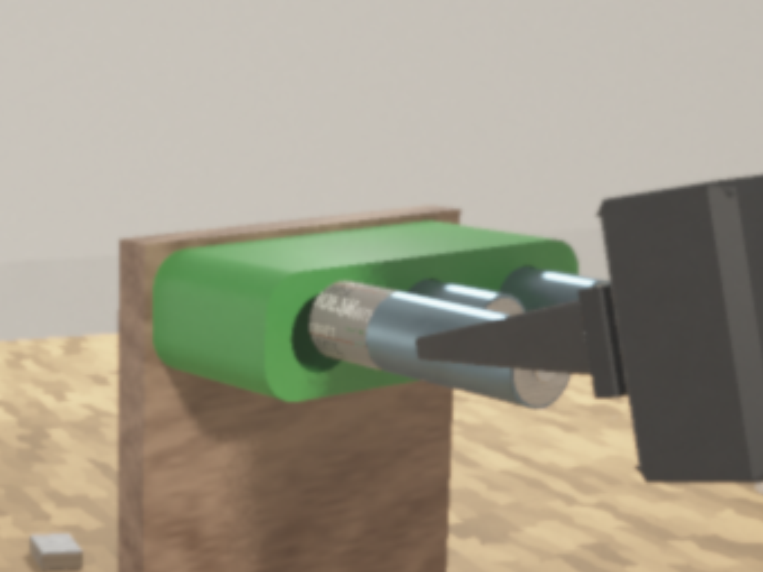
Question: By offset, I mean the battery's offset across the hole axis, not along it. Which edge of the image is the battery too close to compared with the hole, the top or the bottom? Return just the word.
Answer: top

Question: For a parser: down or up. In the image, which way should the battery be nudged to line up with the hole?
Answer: down

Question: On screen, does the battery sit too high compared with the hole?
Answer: Yes

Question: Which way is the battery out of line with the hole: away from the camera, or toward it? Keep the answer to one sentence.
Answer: It is out of line away from the camera.
